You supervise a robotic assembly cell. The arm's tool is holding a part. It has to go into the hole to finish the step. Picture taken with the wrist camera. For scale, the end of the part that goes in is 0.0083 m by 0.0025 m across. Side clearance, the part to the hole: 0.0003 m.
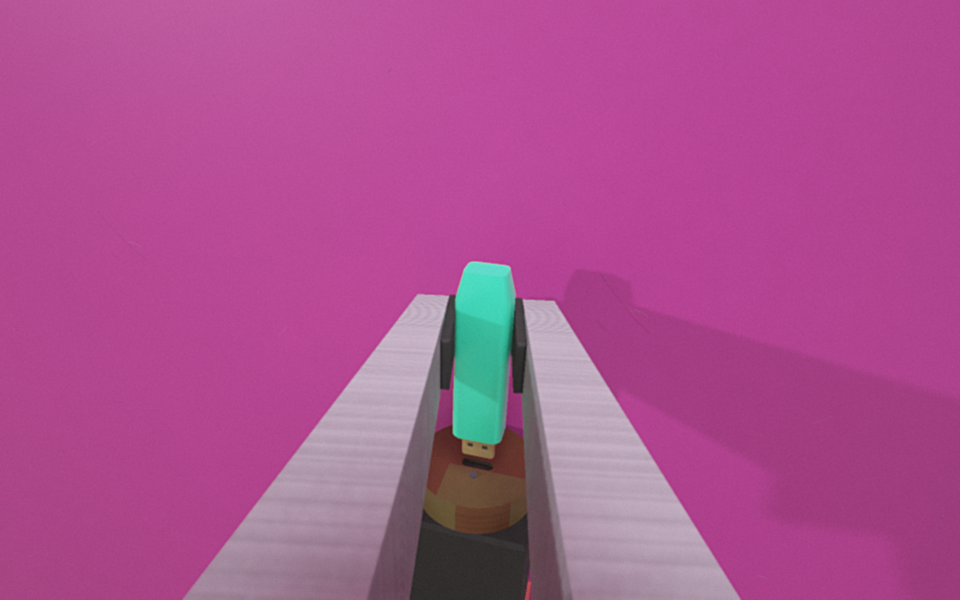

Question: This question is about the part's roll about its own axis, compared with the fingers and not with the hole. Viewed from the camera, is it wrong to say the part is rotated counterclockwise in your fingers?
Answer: Yes

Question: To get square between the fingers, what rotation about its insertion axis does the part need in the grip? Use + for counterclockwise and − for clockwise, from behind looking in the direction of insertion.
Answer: 12°

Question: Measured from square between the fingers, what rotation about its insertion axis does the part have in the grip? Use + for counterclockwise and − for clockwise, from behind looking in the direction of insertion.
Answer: -12°

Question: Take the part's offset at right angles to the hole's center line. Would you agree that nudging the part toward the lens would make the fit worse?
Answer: Yes

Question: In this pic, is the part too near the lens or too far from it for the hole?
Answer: Too near
